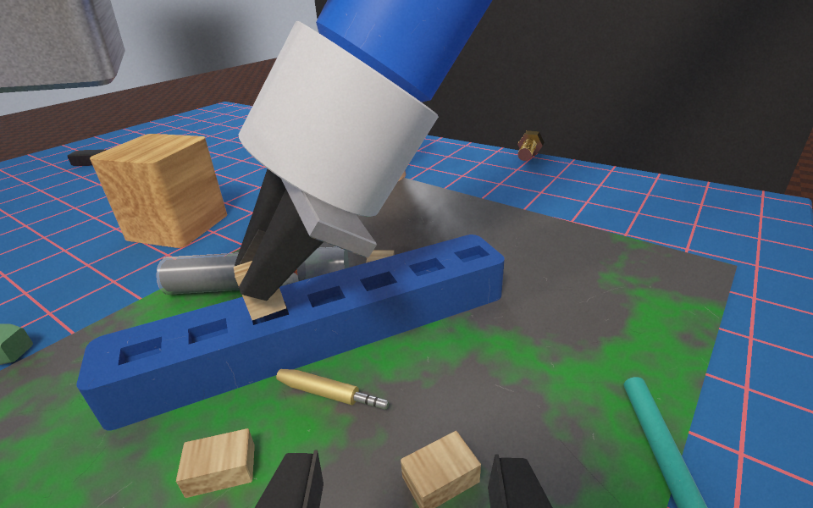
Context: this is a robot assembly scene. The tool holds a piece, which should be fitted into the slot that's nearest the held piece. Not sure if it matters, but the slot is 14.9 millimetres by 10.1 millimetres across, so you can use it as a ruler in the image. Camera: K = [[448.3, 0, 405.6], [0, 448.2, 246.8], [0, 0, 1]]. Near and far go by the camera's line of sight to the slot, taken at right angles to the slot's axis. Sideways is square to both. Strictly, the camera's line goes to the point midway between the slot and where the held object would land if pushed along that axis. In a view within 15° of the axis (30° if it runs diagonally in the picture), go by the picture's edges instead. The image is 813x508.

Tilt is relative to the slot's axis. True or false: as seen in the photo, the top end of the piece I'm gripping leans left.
True
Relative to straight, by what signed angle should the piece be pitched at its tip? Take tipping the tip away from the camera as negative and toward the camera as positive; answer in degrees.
-5°
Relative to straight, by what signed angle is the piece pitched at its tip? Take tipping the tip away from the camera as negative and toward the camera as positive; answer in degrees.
+5°
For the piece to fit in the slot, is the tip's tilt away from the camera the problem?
No
